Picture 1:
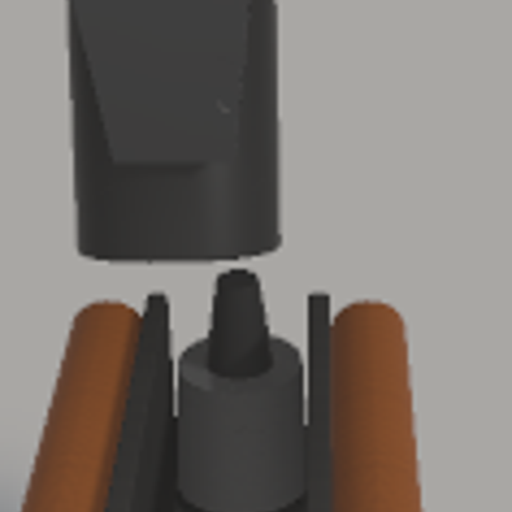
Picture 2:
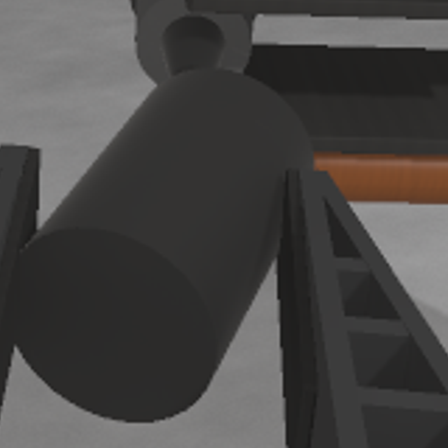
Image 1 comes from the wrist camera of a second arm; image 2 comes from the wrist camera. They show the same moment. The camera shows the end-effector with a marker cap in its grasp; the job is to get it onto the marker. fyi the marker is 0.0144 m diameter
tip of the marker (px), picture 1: (237, 278)
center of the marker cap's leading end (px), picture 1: (179, 249)
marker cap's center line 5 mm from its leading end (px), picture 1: (178, 197)
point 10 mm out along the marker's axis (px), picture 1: (234, 186)
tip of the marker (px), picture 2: (191, 83)
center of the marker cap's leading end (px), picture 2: (223, 152)
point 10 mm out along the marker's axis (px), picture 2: (189, 128)
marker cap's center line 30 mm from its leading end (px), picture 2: (118, 311)
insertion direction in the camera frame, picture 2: [0.09, -0.42, 0.90]
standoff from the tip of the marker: 5 mm
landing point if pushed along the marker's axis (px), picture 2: (223, 129)
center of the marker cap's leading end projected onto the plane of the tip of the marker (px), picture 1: (182, 295)

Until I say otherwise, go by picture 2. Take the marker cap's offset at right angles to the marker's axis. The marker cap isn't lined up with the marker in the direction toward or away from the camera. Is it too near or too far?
Too far

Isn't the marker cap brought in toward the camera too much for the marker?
No

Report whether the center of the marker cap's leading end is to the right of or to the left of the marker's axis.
right

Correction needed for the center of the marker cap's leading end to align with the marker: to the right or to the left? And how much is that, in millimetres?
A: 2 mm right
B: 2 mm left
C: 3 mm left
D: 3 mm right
C

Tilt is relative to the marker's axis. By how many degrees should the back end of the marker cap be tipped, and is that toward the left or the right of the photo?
18°, toward the right.

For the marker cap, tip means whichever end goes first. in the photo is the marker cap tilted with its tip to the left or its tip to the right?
right
